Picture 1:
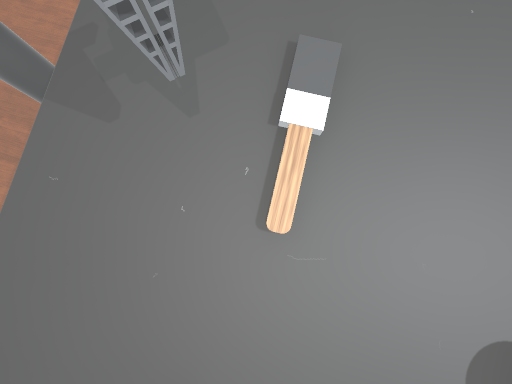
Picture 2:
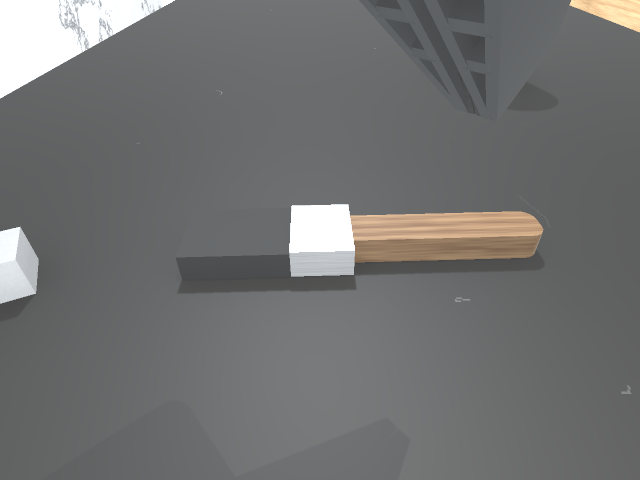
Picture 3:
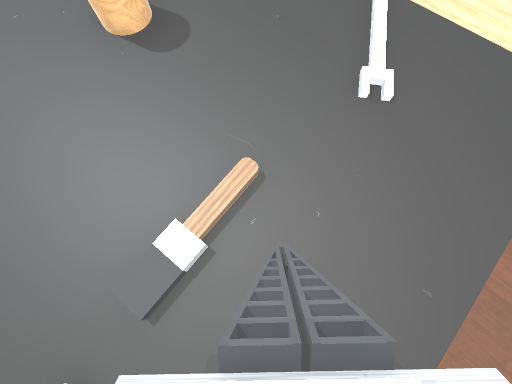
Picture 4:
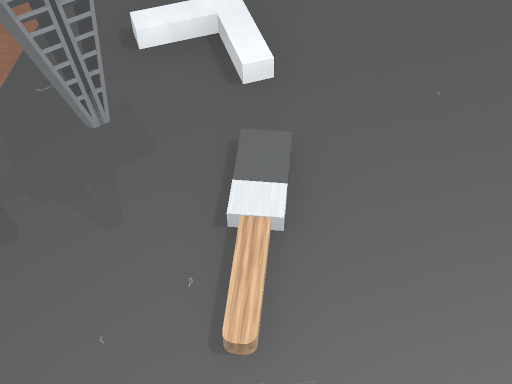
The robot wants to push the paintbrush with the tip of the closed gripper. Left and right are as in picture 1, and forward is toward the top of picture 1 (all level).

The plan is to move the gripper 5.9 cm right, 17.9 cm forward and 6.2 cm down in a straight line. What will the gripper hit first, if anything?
Nothing
